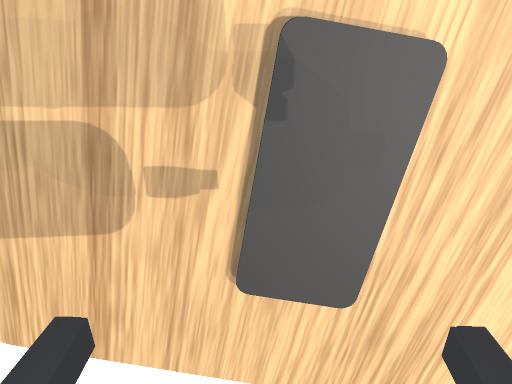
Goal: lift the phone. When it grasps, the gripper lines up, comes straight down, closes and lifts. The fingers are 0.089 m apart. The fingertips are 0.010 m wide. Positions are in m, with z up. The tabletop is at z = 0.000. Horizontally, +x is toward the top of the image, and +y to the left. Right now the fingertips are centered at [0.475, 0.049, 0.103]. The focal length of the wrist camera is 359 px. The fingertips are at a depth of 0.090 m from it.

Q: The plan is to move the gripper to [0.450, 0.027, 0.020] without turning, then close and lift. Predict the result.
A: The fingers miss it, and close on air.

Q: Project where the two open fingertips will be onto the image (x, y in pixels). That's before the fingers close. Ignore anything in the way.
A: [221, 236] and [404, 239]

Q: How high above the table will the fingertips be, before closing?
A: 0.020 m

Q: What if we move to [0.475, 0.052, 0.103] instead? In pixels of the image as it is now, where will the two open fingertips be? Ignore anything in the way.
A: [80, 331] and [432, 340]

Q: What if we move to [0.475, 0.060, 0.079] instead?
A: [92, 271] and [376, 277]

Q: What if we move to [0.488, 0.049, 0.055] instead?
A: [143, 200] and [394, 204]
